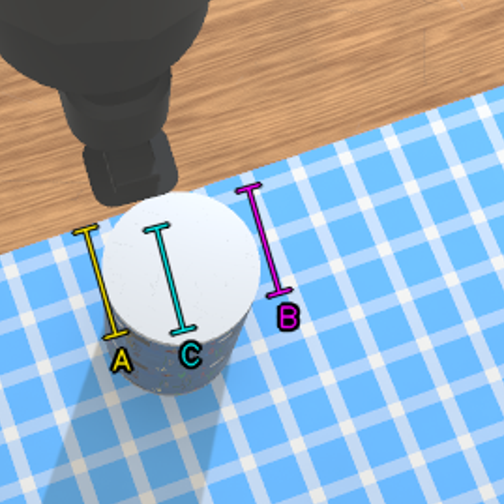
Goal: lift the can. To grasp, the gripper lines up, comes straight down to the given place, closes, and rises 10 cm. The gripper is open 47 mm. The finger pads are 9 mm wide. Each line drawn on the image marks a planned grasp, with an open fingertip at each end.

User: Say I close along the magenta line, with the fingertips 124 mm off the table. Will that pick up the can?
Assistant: No
